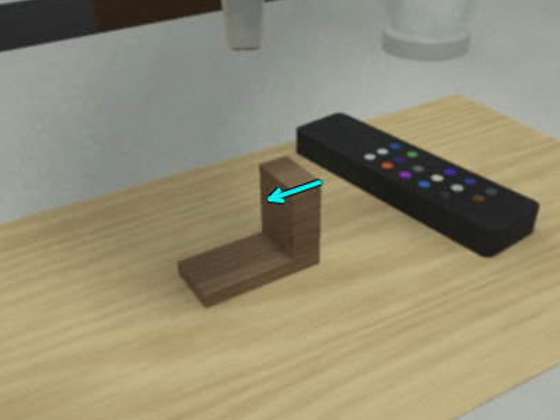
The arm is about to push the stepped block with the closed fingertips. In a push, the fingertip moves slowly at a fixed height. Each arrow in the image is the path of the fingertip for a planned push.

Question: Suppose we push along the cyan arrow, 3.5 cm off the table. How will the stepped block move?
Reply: It slides, and turns counterclockwise by about 15° (seen from above).
